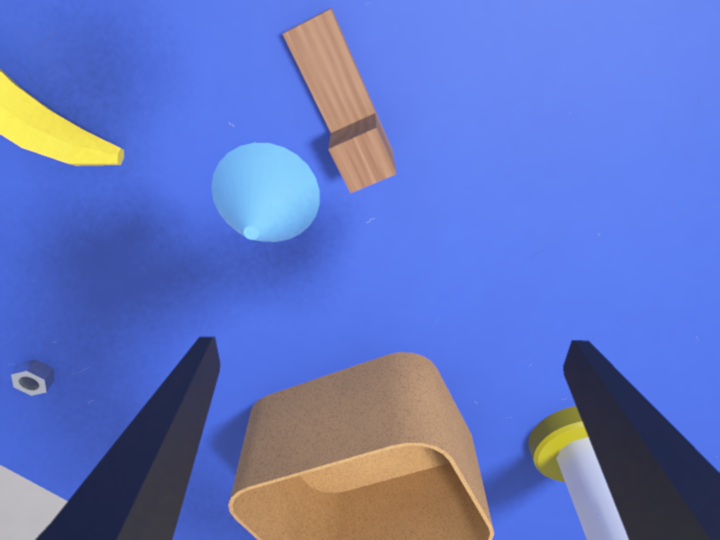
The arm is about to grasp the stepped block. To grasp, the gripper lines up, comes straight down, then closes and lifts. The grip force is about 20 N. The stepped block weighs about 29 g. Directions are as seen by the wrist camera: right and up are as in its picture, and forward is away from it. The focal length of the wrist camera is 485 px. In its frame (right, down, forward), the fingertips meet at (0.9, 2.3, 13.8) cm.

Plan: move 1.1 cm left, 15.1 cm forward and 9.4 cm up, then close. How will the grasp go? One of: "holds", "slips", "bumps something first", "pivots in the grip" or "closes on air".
holds

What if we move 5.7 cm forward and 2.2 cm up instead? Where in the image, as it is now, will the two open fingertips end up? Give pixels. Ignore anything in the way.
(259, 272) and (506, 275)

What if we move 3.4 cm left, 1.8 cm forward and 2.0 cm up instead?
(127, 278) and (437, 282)

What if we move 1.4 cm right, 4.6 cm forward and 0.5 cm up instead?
(290, 315) and (551, 318)
